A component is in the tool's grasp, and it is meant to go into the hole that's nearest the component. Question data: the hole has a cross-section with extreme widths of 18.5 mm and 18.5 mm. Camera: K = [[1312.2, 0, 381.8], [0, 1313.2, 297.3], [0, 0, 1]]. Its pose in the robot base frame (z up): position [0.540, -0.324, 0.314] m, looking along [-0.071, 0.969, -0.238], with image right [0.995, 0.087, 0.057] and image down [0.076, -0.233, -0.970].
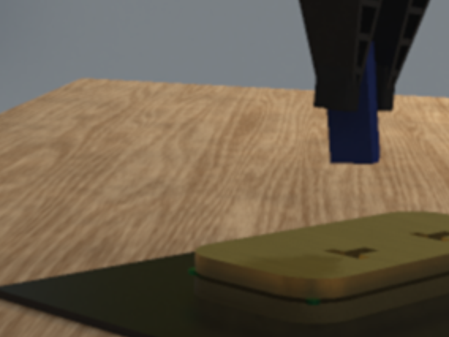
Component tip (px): (362, 160)
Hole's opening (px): (356, 251)
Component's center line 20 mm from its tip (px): (358, 107)
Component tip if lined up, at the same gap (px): (361, 160)
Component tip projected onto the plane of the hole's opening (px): (357, 251)
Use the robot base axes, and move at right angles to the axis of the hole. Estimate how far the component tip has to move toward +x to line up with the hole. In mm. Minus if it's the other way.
-0.1
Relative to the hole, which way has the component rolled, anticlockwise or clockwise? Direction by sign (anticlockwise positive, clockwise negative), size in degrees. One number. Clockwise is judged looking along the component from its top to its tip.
11
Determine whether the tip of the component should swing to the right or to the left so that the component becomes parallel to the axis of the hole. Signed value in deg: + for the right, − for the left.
-7
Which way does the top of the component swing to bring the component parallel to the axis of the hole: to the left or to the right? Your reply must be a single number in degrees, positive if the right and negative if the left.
7
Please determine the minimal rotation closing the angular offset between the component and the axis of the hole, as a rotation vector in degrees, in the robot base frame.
[0, 7, 0]
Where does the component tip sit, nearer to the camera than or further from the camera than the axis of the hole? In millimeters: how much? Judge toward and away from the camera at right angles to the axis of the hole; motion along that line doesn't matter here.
Can't tell exactly from this view: somewhere between 8.0 mm nearer and 5.0 mm further. I'd look again from closer, or from another side.
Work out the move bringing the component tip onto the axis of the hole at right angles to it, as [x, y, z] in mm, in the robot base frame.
[-0.1, -0.2, 0.0]
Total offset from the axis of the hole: 0.2 mm
